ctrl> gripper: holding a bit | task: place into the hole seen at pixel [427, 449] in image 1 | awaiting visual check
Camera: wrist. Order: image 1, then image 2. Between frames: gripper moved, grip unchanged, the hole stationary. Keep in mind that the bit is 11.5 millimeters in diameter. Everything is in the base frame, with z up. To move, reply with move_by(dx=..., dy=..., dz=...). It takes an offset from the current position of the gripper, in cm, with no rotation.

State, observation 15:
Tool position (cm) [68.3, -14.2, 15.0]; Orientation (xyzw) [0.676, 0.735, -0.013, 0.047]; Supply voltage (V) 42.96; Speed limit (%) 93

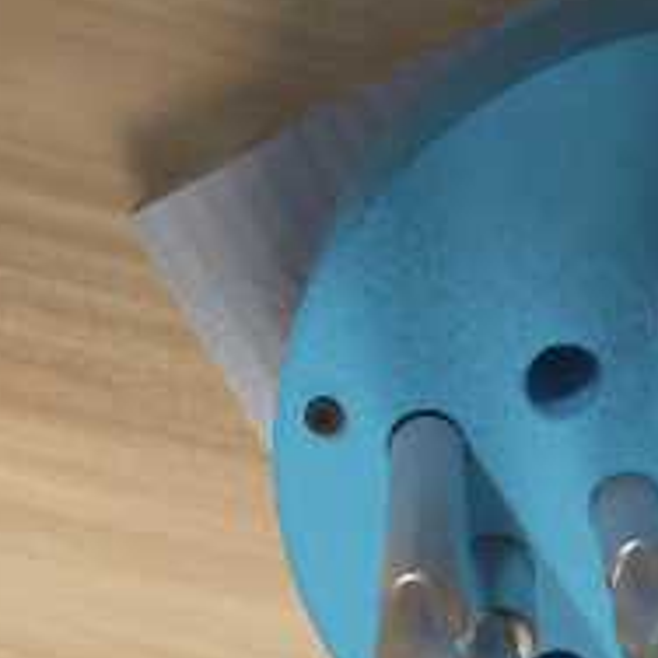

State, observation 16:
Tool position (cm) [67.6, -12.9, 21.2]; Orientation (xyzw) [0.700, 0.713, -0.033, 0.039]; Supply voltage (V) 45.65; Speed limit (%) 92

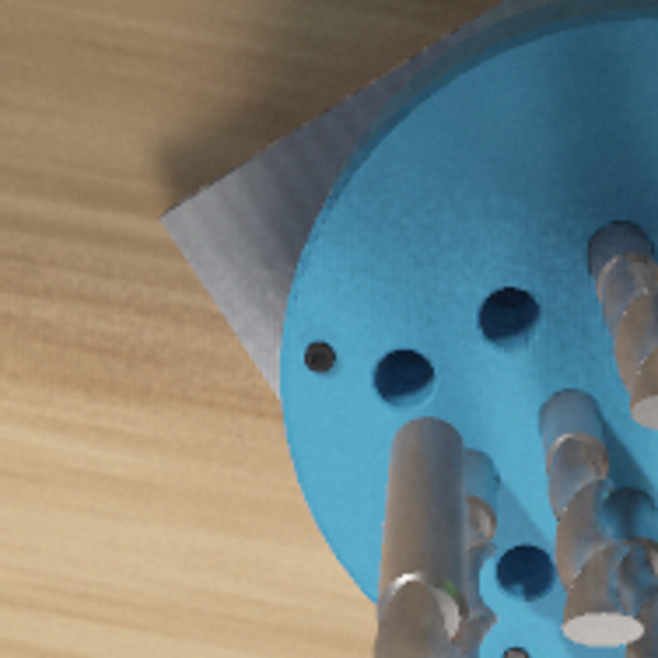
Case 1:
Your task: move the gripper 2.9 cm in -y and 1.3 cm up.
move_by(dx=0.0, dy=-2.9, dz=1.3)
